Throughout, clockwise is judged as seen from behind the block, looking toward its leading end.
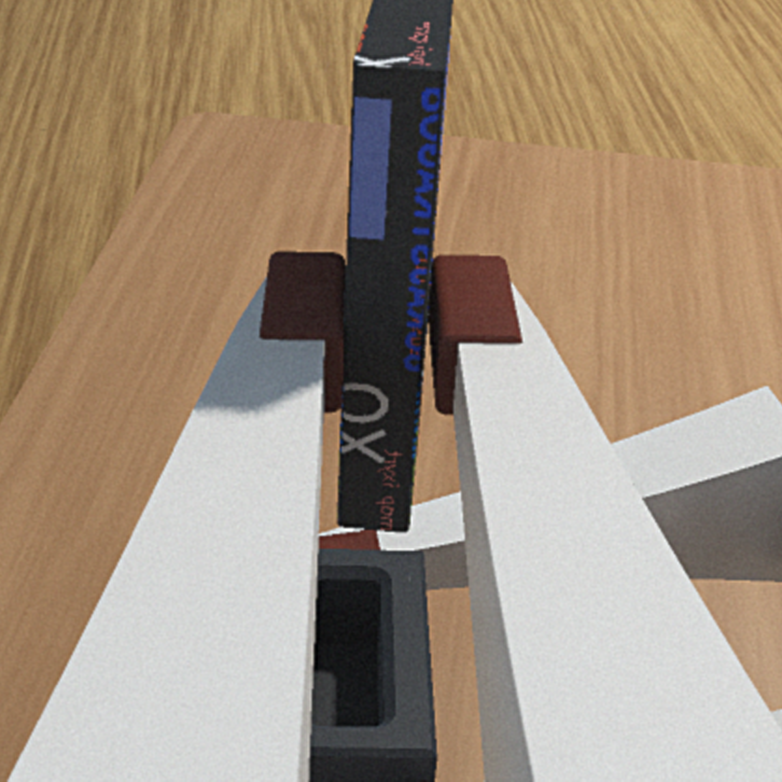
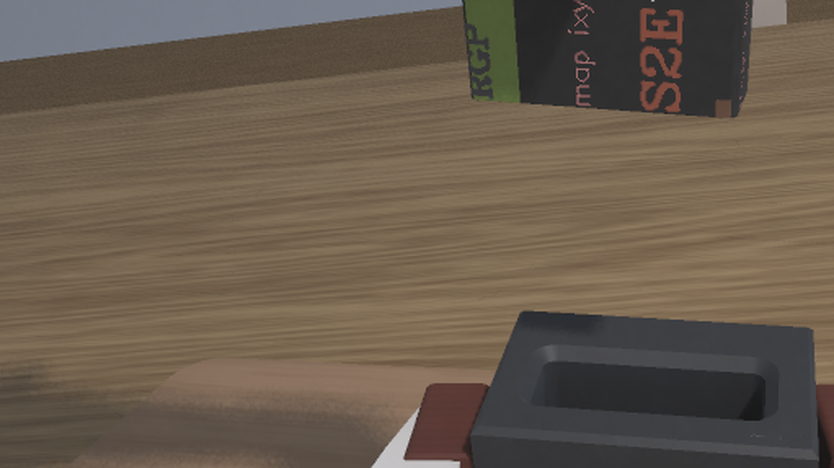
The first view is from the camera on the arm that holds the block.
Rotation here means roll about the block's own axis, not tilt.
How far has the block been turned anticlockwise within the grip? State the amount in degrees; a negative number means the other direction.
-6
